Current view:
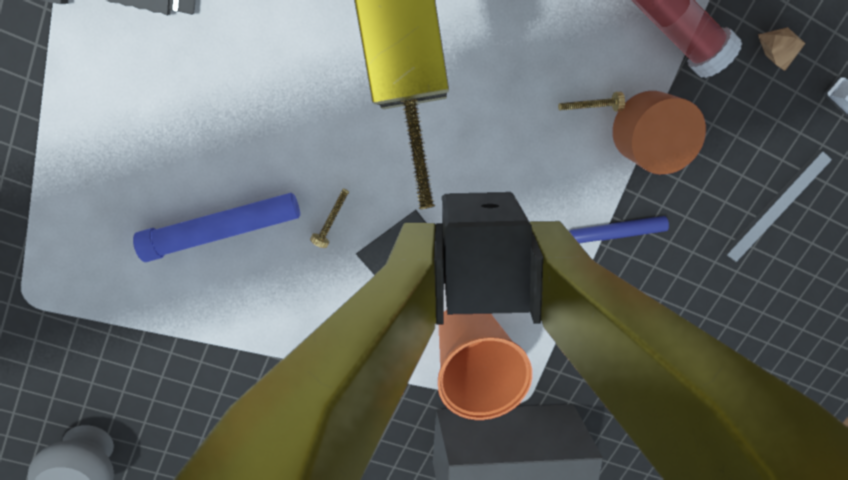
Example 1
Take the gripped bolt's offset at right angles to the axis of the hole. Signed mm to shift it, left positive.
-15 mm
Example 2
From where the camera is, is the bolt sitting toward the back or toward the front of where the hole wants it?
front
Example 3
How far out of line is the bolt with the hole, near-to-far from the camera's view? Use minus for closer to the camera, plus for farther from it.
-8 mm
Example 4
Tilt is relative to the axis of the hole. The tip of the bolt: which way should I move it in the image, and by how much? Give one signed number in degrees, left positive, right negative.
8°
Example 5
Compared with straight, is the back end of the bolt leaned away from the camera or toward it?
Away from the camera
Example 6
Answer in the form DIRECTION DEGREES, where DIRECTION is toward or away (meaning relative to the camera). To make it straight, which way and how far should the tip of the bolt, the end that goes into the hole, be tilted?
away 9
